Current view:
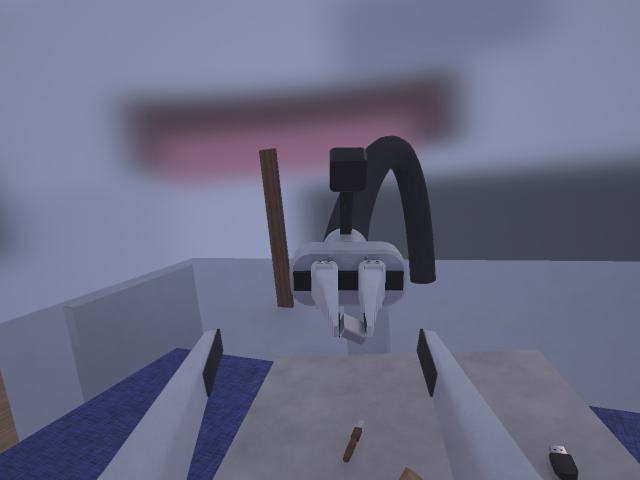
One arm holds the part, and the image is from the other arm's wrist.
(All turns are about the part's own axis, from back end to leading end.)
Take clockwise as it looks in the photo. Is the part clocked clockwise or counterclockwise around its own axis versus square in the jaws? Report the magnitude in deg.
Clockwise, 25.5°
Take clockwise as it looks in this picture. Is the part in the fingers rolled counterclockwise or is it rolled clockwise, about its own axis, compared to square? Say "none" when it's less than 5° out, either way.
Clockwise
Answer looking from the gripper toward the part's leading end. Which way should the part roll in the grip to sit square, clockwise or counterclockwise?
Clockwise
